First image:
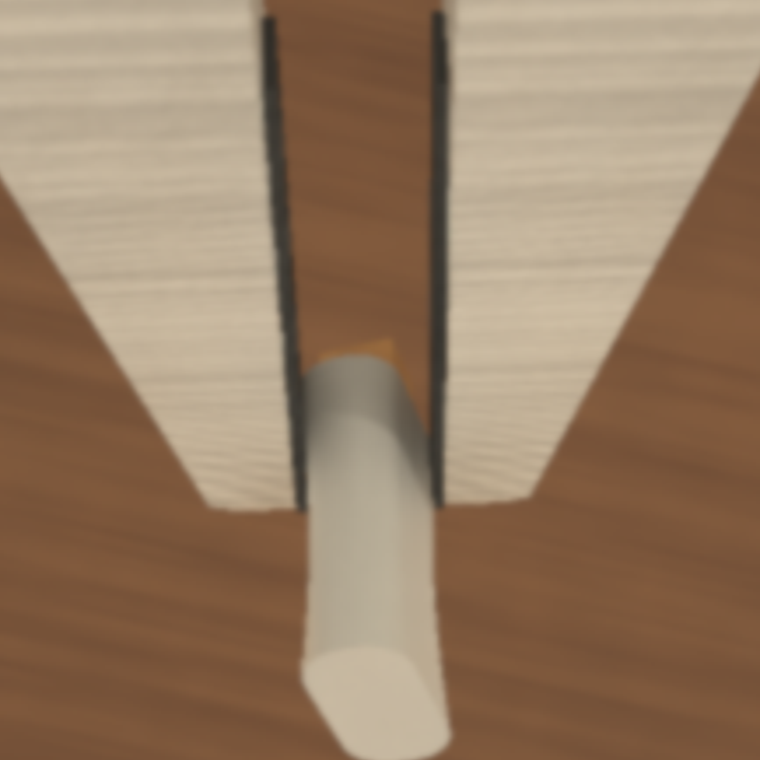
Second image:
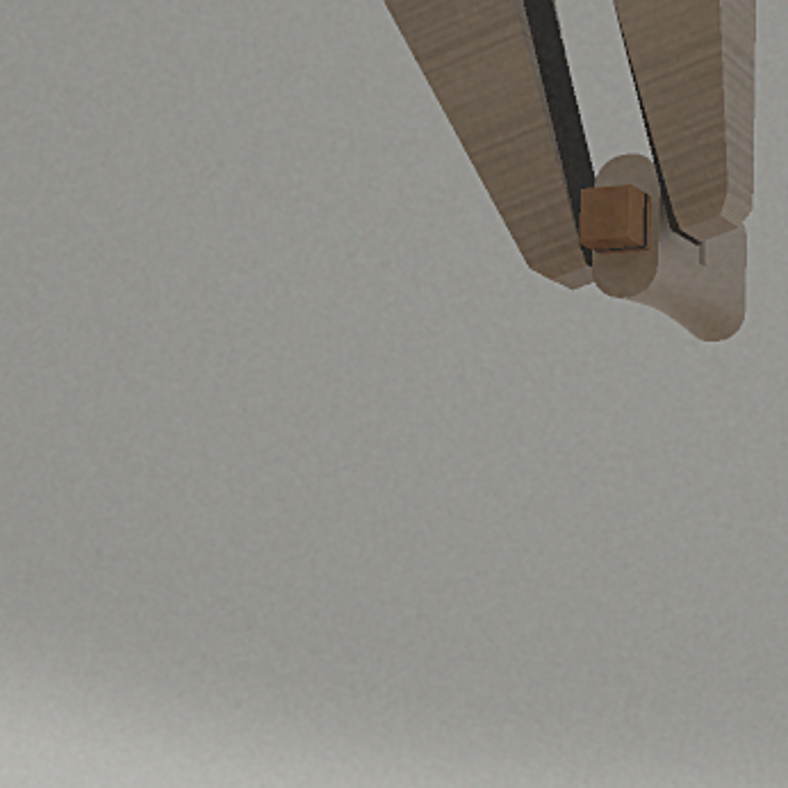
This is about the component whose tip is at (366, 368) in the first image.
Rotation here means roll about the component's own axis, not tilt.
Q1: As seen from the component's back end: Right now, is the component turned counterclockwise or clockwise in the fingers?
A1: counterclockwise
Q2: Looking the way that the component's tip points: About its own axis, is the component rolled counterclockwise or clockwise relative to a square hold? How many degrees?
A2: counterclockwise, 16.0°
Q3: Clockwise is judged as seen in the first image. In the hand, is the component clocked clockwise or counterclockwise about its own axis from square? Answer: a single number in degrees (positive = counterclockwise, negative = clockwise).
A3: +16.0
